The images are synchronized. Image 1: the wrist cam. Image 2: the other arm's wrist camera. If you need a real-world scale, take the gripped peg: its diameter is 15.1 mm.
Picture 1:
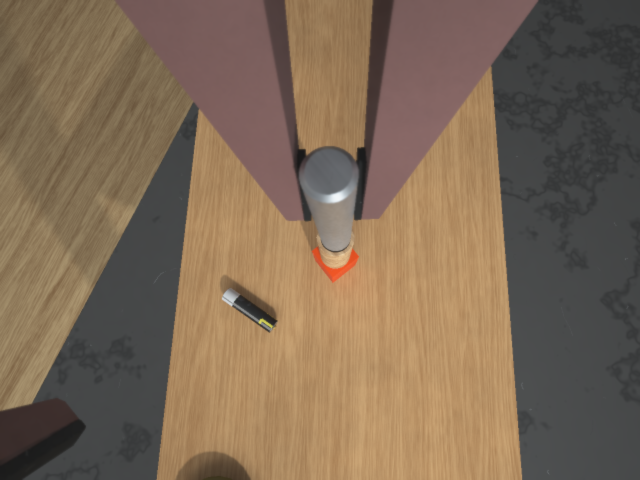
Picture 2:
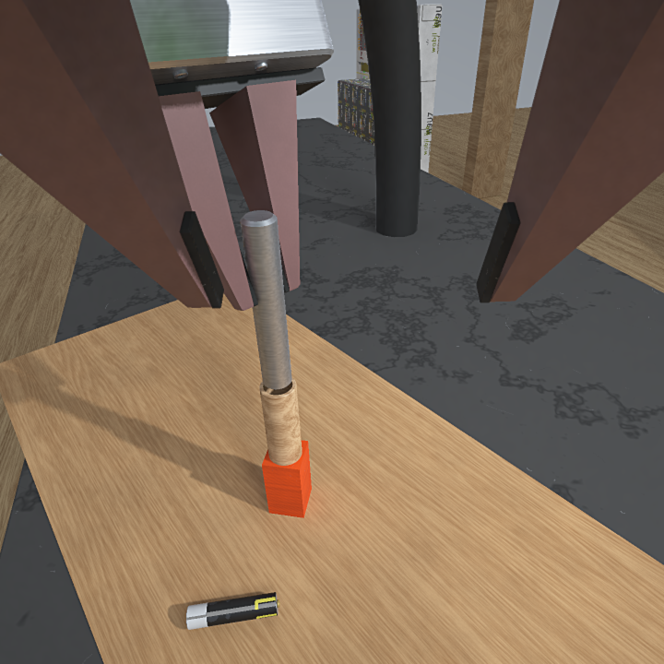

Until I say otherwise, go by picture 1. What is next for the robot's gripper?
It's lined up and straight, so slide it straight in.
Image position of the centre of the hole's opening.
(335, 237)
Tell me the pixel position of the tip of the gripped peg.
(335, 236)
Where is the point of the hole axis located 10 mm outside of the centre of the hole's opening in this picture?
(335, 233)
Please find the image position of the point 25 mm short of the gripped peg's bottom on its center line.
(334, 226)
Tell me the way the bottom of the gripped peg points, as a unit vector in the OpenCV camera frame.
[0.06, 0.17, 0.98]
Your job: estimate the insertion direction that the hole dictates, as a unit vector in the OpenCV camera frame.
[0.04, 0.20, 0.98]
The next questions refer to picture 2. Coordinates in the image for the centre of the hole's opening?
(277, 385)
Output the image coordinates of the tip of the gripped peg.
(277, 381)
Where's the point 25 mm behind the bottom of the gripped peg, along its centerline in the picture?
(273, 343)
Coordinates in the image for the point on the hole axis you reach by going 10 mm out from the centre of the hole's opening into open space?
(276, 370)
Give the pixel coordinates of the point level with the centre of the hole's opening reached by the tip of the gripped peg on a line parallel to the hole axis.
(278, 385)
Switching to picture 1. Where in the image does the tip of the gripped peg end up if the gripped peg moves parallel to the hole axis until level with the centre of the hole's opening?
(335, 237)
